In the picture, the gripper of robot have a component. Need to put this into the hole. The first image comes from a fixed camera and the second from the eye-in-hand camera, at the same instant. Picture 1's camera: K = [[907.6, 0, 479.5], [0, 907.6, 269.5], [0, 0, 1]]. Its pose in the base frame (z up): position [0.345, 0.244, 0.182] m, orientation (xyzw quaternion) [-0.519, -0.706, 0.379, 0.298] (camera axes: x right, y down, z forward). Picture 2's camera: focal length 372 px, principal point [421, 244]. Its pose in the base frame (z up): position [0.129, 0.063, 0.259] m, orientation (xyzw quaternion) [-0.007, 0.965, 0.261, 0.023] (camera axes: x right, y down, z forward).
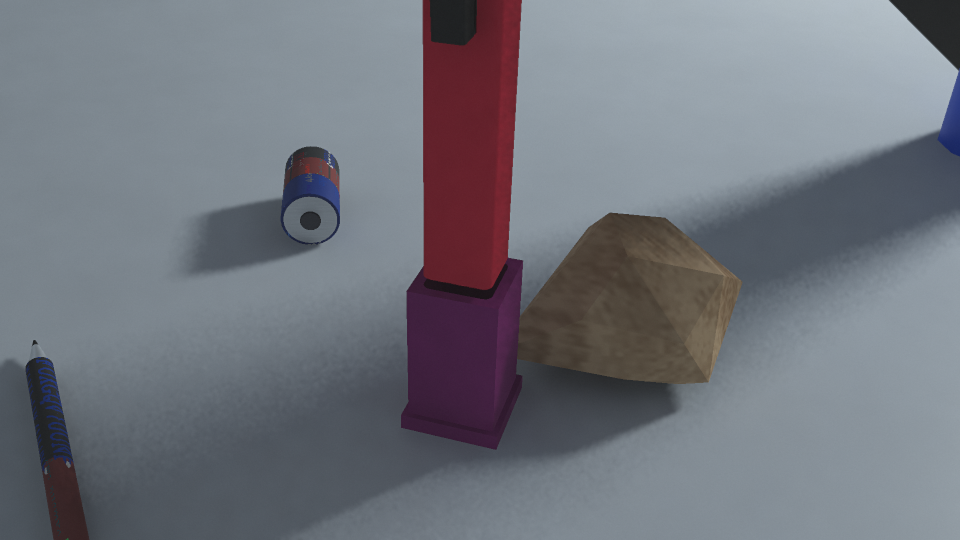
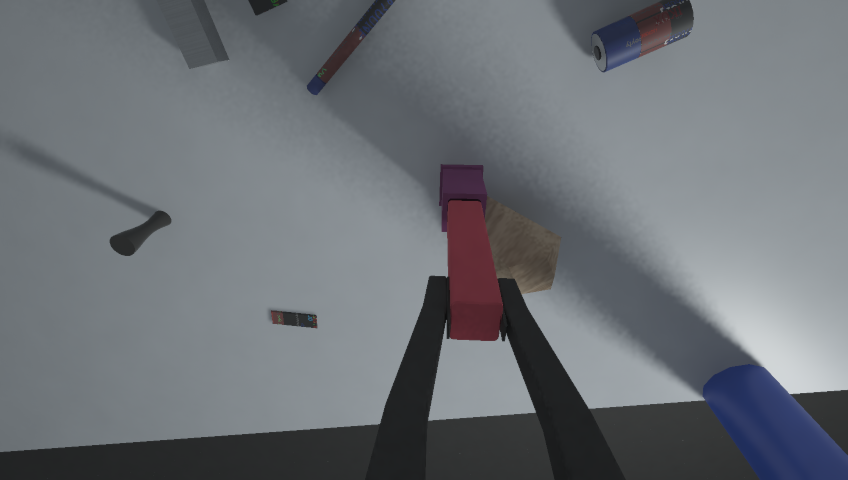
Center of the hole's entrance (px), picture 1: [466, 275]
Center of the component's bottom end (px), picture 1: [466, 267]
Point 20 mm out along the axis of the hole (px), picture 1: [467, 220]
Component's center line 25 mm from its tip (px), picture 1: [468, 197]
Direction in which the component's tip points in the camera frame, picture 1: [-0.03, 0.84, 0.54]
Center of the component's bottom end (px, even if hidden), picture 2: [463, 215]
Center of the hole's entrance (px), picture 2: [463, 213]
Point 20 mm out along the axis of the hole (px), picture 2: [465, 227]
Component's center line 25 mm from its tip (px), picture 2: [465, 232]
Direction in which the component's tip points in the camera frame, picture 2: [0.05, -0.50, 0.86]
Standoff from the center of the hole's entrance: 2.9 mm
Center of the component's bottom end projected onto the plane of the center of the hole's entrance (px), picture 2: [463, 213]
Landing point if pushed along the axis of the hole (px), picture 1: [466, 275]
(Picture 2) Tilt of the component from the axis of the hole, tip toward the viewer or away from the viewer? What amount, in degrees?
0 deg
